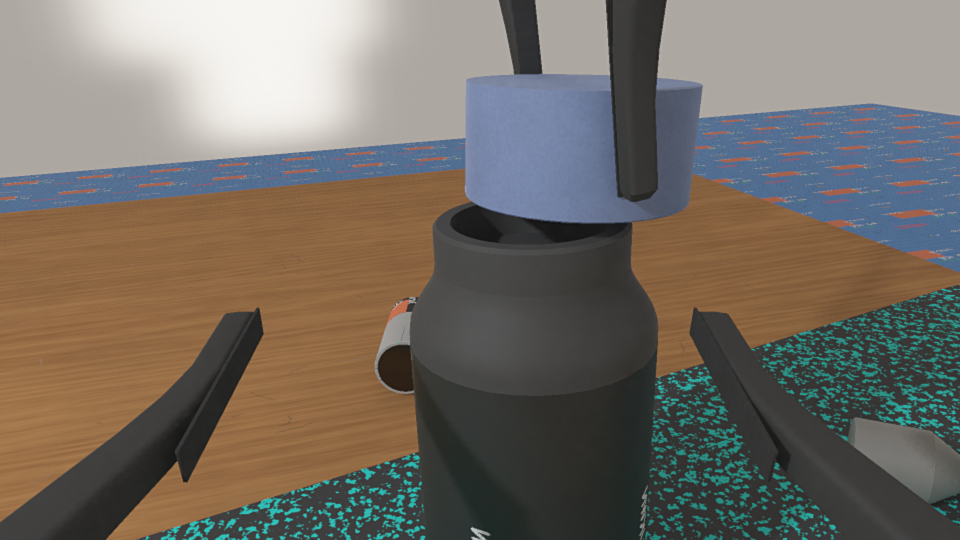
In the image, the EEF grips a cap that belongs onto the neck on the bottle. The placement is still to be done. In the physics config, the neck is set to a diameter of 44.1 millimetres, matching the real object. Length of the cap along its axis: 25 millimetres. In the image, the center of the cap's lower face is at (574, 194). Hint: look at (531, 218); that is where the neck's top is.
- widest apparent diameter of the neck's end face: 191 px
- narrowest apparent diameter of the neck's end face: 55 px
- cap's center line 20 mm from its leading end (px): (580, 103)
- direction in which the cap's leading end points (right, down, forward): [-0.01, 0.94, 0.34]
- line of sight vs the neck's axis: 74°
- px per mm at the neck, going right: 4.5
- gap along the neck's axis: 4.0 mm
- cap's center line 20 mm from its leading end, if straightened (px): (576, 104)
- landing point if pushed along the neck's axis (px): (574, 211)
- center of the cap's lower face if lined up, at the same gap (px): (530, 201)
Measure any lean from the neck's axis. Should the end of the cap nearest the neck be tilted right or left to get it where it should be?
right
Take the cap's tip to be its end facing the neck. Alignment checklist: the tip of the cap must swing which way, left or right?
right
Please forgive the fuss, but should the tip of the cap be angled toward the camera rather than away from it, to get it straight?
No
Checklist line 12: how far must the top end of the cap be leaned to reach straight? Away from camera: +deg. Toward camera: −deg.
-2°
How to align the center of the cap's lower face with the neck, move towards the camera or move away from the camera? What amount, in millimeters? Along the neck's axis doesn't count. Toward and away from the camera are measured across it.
towards, 5.3 mm
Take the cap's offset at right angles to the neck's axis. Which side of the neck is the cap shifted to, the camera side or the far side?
The far side, 5.3 mm.
